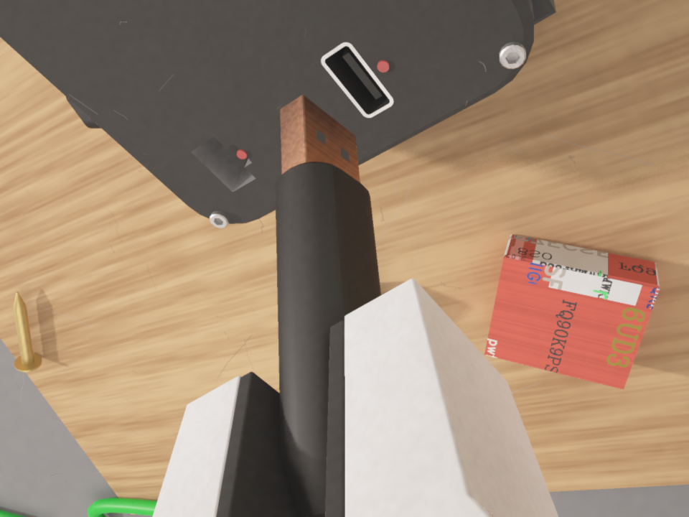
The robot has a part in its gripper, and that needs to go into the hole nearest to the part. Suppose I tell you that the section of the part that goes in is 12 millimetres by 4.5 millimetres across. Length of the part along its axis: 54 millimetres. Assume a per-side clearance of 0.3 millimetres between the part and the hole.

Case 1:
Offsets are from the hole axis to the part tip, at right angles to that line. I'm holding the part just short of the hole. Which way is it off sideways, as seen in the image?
Left.

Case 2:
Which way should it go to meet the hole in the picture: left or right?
Right

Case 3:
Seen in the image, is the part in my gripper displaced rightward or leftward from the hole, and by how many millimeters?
Leftward, 4.0 mm

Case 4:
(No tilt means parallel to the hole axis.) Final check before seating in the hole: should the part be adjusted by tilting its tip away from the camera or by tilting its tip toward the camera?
It should be adjusted by tilting its tip 12° away from the camera.

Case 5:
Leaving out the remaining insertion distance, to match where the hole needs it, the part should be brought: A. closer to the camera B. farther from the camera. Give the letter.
B

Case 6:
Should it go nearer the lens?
No

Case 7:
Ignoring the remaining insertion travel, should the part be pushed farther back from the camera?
Yes.

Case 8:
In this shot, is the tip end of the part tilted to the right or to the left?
It's tilted to the left.

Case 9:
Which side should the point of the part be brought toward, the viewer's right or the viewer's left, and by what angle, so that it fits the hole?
The viewer's right, 16°
